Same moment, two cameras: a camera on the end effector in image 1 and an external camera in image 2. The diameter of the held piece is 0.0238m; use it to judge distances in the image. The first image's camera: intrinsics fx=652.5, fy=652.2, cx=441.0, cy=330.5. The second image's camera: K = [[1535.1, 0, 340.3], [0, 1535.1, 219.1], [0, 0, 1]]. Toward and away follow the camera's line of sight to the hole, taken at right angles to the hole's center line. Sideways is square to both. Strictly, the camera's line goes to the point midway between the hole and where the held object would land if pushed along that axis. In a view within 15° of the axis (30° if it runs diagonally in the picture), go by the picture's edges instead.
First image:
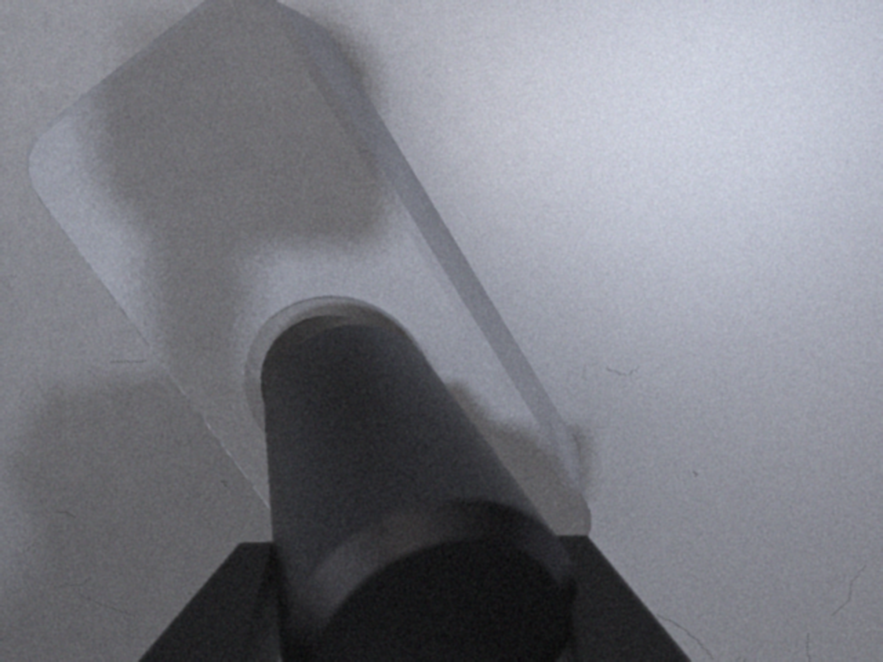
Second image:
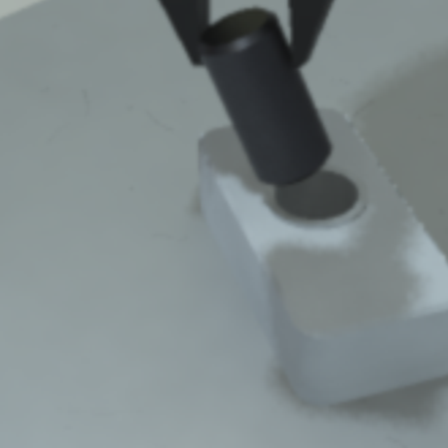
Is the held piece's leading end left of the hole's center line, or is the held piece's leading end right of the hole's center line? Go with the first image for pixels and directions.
Right
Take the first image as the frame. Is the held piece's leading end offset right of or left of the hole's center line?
Right
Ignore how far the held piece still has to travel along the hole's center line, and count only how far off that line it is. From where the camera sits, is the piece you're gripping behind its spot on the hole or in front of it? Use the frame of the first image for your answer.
In front
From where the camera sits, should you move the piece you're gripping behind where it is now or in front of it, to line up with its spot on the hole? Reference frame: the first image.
Behind
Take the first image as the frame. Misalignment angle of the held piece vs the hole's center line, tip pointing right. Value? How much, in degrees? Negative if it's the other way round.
-18.9
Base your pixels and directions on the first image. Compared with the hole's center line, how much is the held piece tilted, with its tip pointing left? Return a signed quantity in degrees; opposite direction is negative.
18.9
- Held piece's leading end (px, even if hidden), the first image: [351, 401]
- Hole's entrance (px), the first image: [336, 390]
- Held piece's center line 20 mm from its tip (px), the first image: [378, 473]
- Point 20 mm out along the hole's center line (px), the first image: [297, 449]
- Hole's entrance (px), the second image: [316, 194]
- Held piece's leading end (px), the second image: [296, 165]
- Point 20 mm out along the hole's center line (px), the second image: [317, 137]
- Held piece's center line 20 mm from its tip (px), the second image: [270, 107]
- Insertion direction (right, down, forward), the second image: [-0.02, 0.79, 0.61]
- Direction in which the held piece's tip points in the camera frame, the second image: [0.34, 0.79, 0.50]
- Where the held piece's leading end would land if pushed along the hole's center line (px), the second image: [296, 198]
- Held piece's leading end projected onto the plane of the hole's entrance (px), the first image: [368, 370]
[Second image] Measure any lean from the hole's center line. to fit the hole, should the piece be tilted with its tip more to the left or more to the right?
left
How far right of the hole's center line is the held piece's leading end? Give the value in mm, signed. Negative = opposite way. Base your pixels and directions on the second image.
-6
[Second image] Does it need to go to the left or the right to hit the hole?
right
